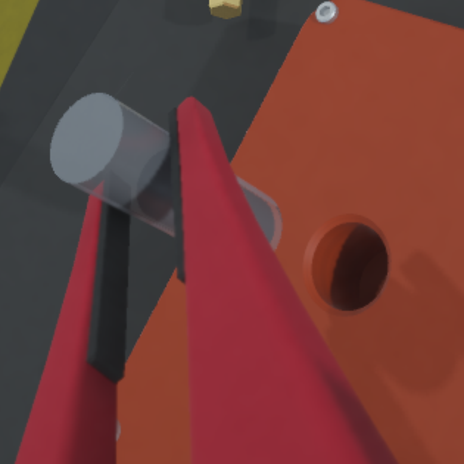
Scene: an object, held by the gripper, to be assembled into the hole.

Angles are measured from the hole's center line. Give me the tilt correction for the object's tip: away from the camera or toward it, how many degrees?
Toward the camera, 3°
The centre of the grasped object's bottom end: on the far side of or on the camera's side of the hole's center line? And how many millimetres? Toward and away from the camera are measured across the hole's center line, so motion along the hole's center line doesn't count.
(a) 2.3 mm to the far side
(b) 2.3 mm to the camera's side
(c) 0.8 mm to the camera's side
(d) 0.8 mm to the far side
a
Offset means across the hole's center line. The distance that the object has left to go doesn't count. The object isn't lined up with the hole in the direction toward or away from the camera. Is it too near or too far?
Too far
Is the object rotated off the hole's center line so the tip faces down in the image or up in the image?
down
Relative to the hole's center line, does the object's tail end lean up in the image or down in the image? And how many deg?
2° up
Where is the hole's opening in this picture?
(345, 263)
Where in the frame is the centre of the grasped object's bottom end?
(251, 231)
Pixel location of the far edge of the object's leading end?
(226, 218)
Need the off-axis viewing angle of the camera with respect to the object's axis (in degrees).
36
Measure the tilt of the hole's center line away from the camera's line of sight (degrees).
33
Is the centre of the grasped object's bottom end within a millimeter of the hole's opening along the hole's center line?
no
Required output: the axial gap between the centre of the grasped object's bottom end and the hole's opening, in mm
25.4
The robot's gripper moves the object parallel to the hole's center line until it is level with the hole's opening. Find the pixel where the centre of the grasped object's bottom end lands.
(331, 270)
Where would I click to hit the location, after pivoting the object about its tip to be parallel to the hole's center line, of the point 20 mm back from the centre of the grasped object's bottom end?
(175, 194)
